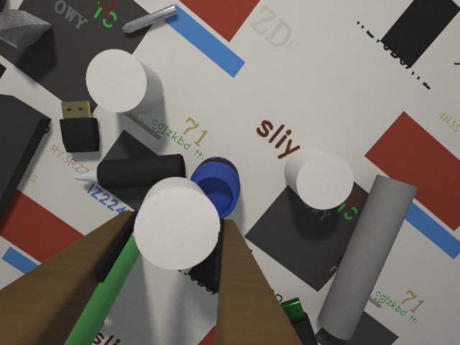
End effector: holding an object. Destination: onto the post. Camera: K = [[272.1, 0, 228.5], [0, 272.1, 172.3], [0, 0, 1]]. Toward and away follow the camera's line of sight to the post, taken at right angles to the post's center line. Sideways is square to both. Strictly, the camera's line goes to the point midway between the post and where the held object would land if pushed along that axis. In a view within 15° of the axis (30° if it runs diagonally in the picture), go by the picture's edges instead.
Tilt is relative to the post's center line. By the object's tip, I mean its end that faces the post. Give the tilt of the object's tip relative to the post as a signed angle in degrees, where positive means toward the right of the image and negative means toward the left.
-10°
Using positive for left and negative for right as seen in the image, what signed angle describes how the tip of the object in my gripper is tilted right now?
10°
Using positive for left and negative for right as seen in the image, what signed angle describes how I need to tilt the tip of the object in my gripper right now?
-10°
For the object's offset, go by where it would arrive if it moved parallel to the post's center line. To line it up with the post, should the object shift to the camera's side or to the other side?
the camera's side
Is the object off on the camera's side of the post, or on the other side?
the other side
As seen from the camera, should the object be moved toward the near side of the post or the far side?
near
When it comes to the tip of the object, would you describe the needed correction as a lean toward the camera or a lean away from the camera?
Toward
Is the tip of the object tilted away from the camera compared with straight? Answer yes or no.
yes
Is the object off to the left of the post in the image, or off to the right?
It's off to the left.
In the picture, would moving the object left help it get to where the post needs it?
No
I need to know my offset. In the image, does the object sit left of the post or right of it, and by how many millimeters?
Left of it, 12.4 mm
